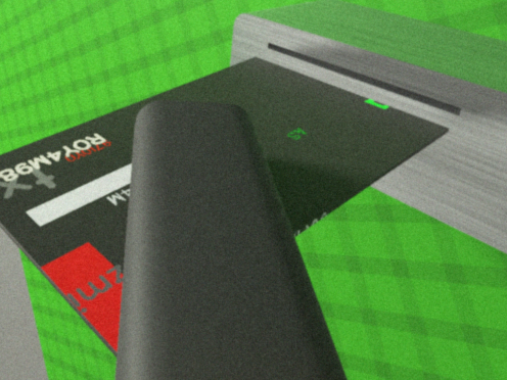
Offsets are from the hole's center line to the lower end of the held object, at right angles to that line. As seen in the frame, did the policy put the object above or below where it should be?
Below
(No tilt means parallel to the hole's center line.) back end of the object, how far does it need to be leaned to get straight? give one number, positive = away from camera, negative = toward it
-3.0°
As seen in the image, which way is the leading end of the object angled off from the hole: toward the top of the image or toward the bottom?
top
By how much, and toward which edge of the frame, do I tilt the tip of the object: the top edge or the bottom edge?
5.1° toward the bottom edge
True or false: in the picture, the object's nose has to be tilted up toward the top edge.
False
